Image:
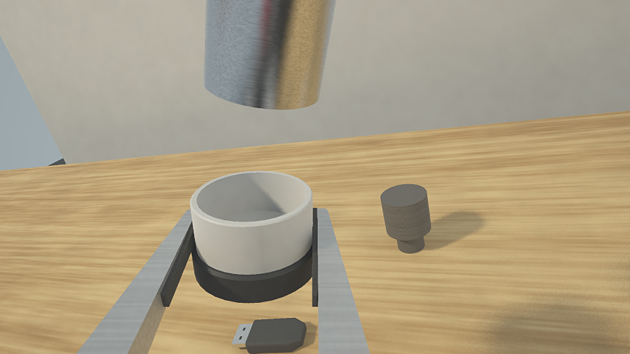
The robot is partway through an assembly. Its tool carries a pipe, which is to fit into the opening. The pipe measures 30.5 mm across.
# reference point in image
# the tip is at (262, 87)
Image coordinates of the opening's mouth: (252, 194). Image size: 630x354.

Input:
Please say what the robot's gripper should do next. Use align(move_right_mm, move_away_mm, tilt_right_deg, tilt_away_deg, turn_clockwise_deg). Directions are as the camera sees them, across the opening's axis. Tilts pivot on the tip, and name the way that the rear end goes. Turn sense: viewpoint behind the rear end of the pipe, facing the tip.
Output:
align(-4.6, -3.6, -8, 7, 0)
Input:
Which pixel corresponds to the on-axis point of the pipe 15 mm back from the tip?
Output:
(268, 29)
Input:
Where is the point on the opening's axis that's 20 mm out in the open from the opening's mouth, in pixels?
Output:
(247, 127)
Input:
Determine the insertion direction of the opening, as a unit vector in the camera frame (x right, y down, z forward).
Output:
[0.00, 0.91, 0.41]
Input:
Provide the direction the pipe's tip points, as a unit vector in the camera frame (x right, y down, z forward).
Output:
[-0.16, 0.86, 0.49]
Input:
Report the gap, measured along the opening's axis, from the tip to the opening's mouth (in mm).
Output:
29.6
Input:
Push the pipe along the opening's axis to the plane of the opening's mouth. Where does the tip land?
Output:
(268, 187)
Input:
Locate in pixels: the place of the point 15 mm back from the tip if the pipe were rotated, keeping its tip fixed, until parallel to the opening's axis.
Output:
(259, 27)
